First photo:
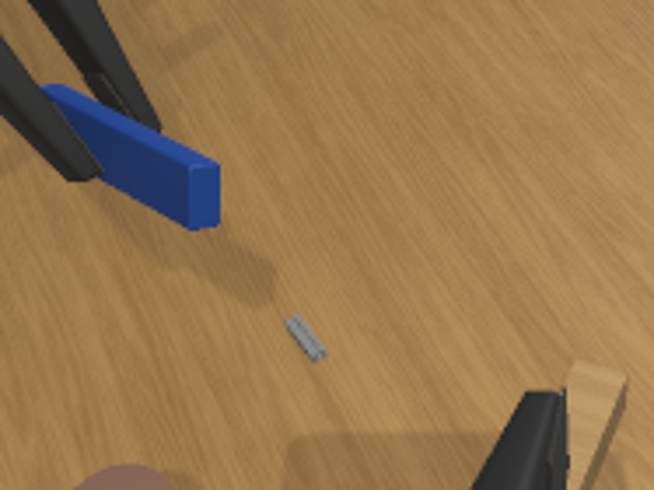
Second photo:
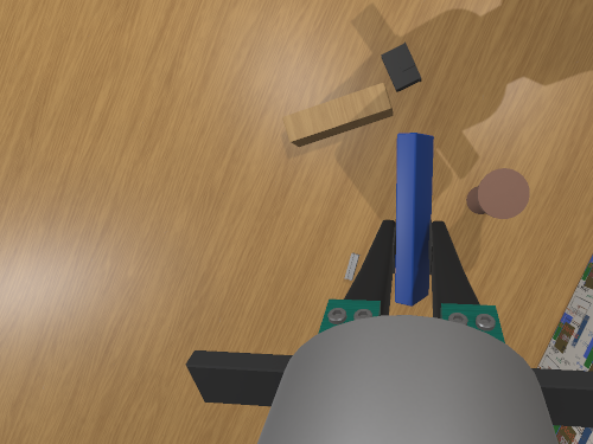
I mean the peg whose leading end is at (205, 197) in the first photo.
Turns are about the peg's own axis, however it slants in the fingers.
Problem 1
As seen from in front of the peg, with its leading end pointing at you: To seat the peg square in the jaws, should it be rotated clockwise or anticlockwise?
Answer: anticlockwise

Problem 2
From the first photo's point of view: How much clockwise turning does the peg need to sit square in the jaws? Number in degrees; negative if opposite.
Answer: -27

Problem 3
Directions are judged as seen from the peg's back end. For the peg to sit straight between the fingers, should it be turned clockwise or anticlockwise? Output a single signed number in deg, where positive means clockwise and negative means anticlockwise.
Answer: 27

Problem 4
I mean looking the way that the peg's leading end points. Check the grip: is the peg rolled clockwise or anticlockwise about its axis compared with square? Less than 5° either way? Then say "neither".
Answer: anticlockwise
